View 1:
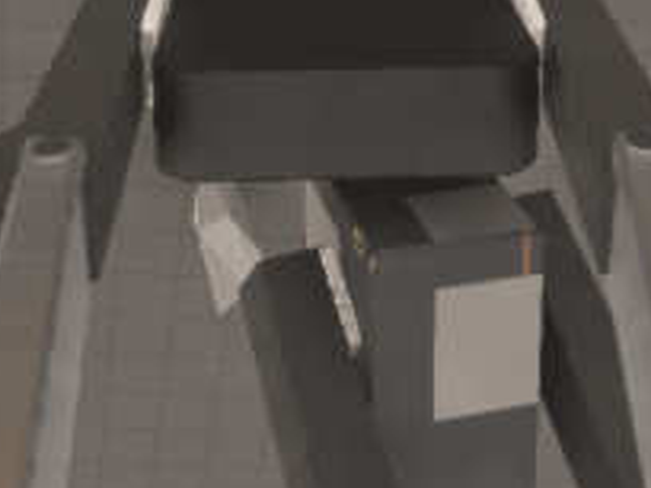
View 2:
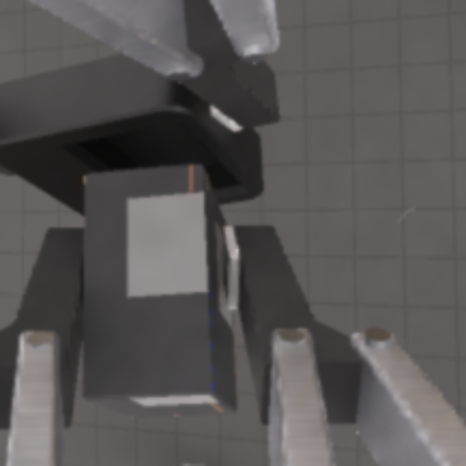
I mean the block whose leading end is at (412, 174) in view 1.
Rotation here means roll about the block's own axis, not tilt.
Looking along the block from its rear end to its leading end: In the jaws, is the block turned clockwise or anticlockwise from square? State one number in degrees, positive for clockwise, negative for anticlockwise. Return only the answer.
-12.0

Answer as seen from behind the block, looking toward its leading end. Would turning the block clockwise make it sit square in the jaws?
Yes
